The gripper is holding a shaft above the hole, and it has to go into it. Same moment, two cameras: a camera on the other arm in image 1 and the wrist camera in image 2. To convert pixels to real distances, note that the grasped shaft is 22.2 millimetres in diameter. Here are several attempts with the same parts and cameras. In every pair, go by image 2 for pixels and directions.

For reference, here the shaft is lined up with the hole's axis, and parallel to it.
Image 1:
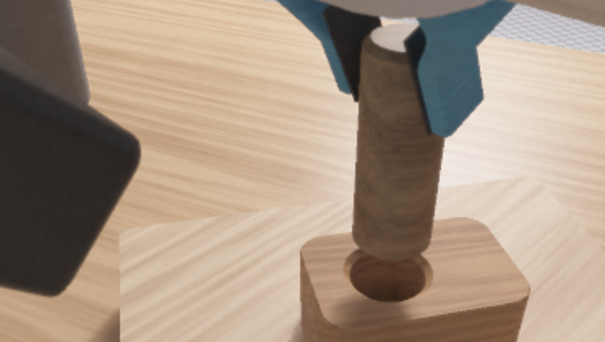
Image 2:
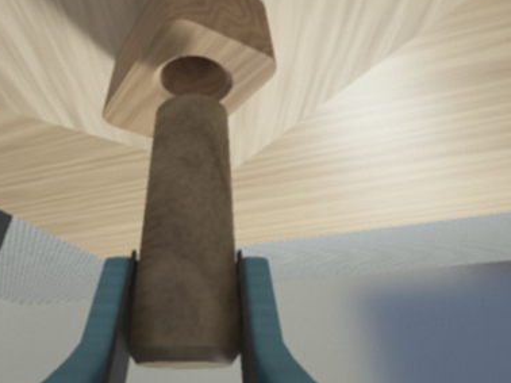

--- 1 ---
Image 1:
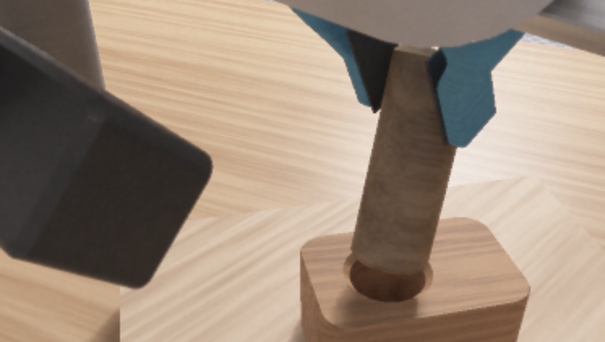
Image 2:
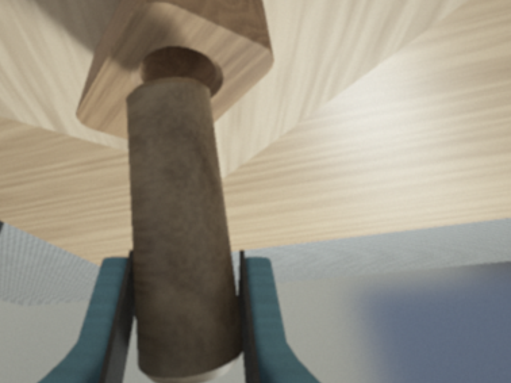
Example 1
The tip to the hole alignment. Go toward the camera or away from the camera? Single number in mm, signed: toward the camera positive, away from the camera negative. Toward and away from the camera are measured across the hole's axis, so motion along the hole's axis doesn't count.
-3.0
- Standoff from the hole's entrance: 6.4 mm
